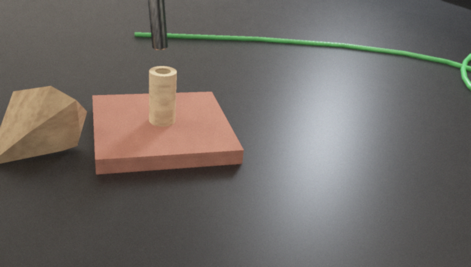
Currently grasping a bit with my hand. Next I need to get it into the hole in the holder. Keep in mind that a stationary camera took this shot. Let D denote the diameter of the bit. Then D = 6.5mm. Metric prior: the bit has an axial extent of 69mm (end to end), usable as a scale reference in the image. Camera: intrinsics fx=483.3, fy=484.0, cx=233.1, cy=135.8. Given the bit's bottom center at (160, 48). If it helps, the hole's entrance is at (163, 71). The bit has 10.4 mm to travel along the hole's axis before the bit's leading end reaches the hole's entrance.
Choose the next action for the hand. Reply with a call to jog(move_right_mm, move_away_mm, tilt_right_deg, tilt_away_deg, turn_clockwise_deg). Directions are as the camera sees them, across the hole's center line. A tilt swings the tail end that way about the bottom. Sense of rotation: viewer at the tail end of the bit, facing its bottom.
jog(1.3, 0.7, 5, -3, 0)

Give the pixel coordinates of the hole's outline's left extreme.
(155, 70)

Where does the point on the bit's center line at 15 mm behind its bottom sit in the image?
(157, 12)

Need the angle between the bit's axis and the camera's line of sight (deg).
74°

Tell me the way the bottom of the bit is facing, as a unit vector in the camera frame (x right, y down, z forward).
[0.02, 0.89, 0.45]

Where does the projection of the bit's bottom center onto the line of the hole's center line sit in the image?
(163, 47)

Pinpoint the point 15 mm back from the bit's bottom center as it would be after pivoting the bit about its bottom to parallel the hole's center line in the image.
(160, 12)

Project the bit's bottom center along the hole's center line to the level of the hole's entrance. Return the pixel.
(160, 71)
